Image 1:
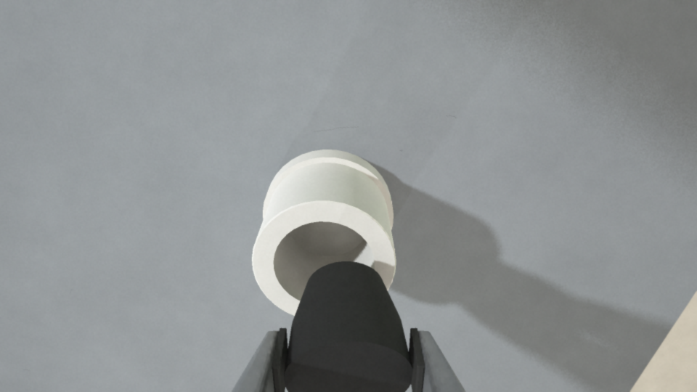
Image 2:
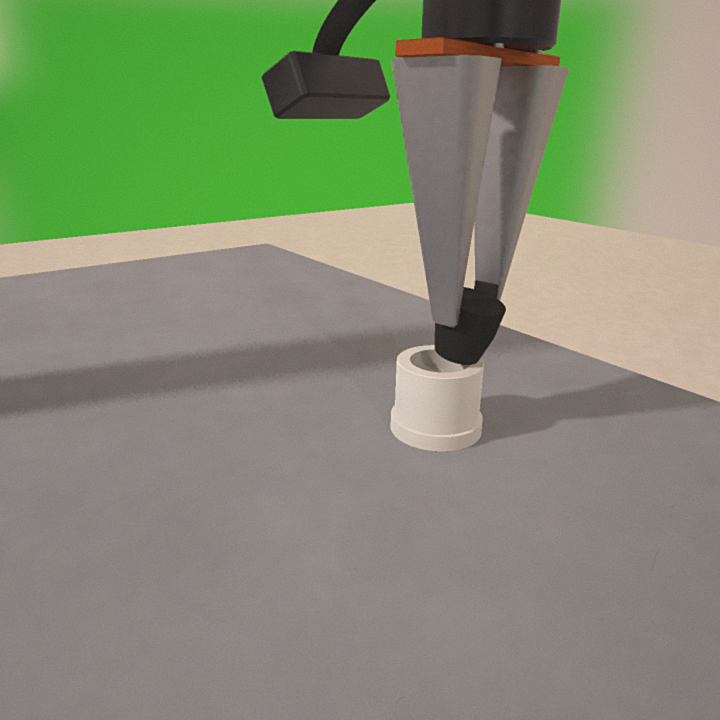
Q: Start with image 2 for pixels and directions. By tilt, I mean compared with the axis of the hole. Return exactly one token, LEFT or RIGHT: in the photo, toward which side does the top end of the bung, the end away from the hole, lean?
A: RIGHT
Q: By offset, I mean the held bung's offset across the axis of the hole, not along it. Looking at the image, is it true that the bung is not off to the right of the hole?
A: No
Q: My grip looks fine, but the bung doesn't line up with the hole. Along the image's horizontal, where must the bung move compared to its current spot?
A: To the left of it.
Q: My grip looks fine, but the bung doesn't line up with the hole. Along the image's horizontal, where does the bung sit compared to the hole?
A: To the right of it.
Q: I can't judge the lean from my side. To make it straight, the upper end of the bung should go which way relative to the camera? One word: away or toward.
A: away
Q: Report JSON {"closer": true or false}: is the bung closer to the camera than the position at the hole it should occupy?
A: {"closer": false}
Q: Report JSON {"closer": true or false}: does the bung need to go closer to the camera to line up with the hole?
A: {"closer": true}
